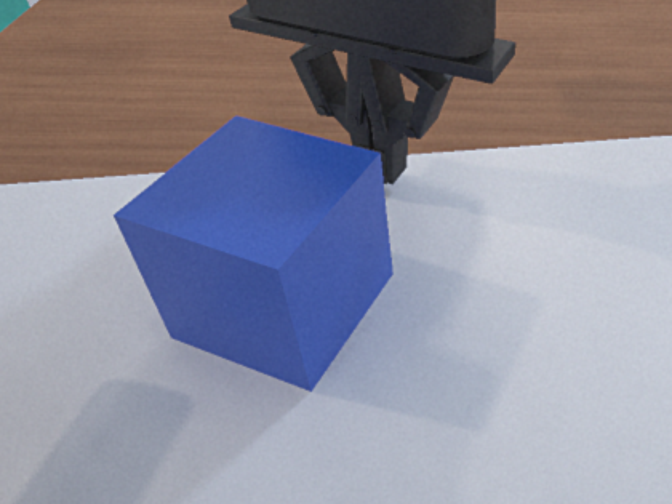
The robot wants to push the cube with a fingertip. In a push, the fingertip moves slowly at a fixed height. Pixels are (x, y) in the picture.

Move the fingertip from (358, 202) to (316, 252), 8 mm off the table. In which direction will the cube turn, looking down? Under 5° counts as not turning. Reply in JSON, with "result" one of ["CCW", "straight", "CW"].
{"result": "straight"}
